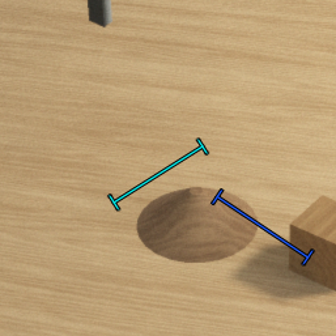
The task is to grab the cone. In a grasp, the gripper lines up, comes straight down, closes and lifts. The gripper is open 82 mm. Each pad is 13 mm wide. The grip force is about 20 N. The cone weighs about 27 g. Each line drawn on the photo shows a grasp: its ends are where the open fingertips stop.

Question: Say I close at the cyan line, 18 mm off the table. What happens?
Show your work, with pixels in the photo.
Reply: Open fingertips: (114, 202) and (202, 146)
Way in: clear.
Between the pads: nothing. They close 13 mm short of it.
Answer: The fingers miss it, and close on air.
